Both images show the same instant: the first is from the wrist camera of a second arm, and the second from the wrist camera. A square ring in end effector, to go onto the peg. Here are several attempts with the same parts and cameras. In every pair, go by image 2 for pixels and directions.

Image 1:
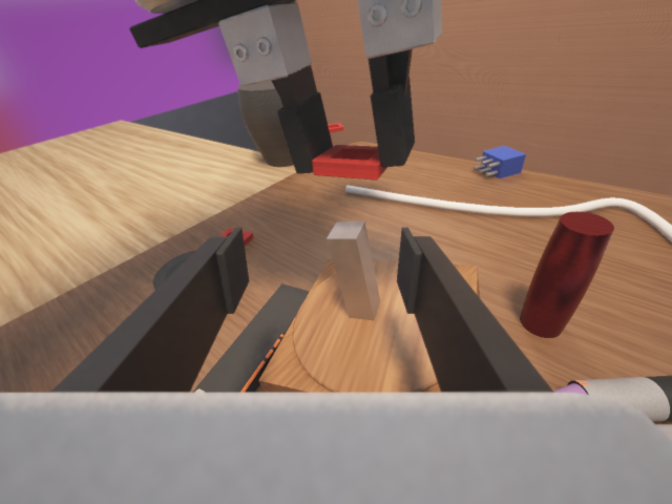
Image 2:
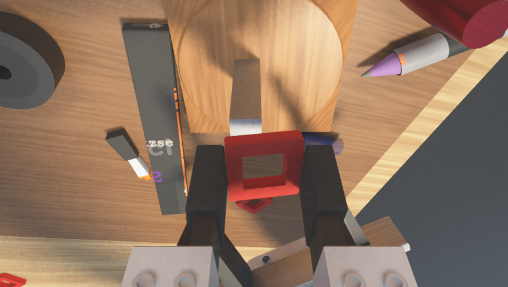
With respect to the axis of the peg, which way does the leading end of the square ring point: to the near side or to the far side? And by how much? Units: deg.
far side, 6 degrees
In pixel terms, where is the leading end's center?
x=262, y=161
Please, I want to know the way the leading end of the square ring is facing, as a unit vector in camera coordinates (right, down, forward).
[-0.14, -0.61, 0.78]
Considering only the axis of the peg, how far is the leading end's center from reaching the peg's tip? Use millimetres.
22 mm

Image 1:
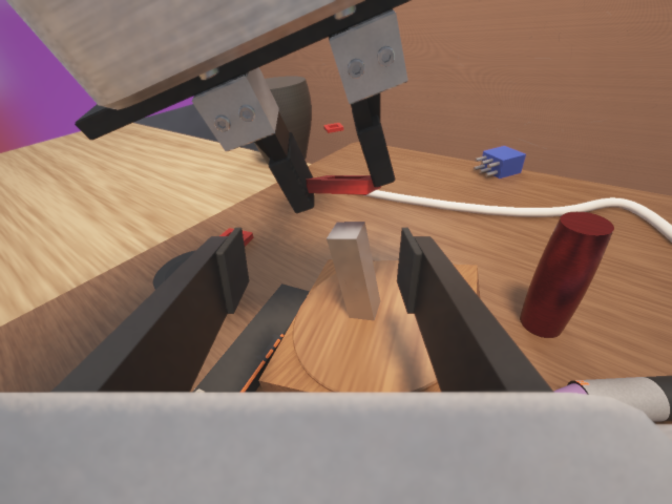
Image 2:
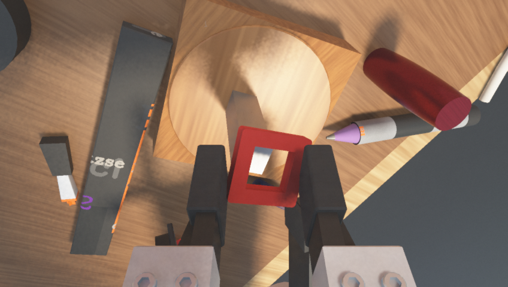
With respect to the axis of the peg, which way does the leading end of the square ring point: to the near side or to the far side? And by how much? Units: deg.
far side, 16 degrees
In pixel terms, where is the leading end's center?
x=265, y=165
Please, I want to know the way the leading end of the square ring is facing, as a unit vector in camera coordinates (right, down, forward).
[-0.31, -0.26, 0.91]
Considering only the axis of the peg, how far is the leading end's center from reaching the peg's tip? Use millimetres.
13 mm

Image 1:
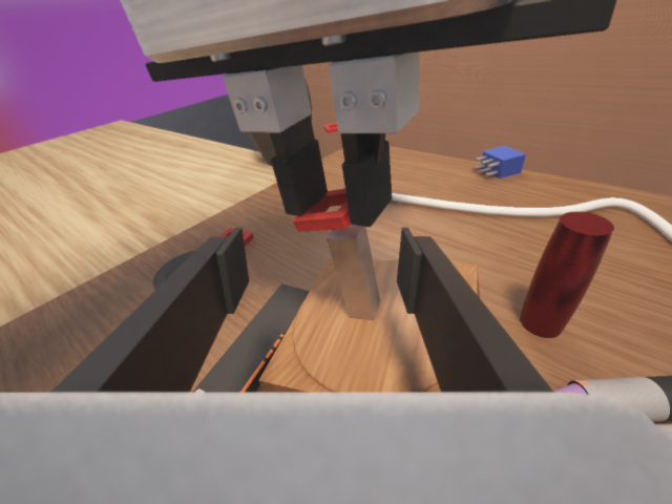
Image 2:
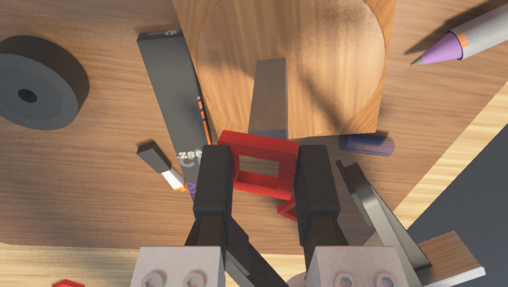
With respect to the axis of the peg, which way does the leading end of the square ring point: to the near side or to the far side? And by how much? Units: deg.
near side, 1 degree
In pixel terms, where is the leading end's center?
x=259, y=160
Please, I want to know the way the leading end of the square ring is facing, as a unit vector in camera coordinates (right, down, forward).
[0.23, -0.70, 0.67]
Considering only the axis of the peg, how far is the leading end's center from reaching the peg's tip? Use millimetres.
7 mm

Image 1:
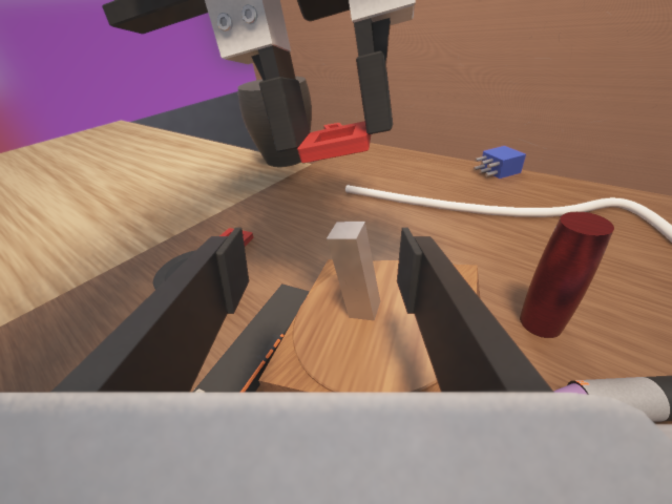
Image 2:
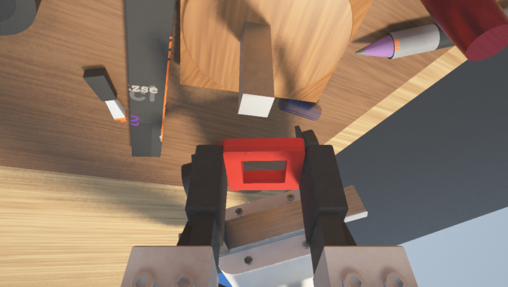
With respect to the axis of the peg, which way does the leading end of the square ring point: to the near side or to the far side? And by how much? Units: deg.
far side, 2 degrees
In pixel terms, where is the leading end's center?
x=263, y=159
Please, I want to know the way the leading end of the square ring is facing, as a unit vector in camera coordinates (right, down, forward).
[0.00, -0.81, 0.59]
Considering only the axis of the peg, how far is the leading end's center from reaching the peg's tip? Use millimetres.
29 mm

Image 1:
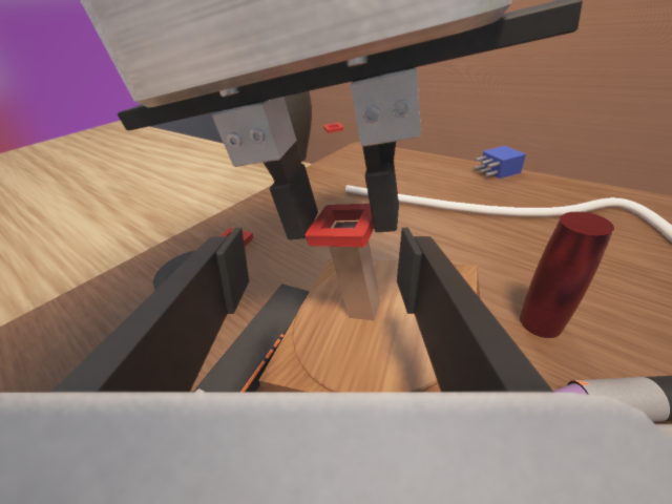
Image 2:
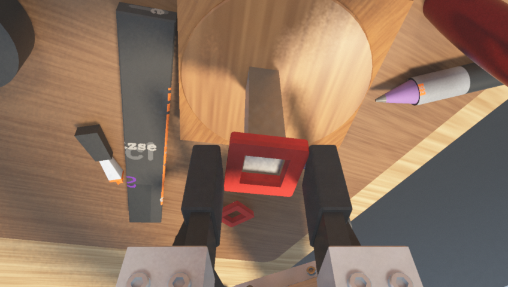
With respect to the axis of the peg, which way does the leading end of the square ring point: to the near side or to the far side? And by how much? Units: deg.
0 degrees
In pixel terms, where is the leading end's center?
x=263, y=160
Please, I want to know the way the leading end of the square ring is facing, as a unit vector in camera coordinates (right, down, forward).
[0.00, -0.72, 0.70]
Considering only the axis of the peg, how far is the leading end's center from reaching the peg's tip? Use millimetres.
0 mm
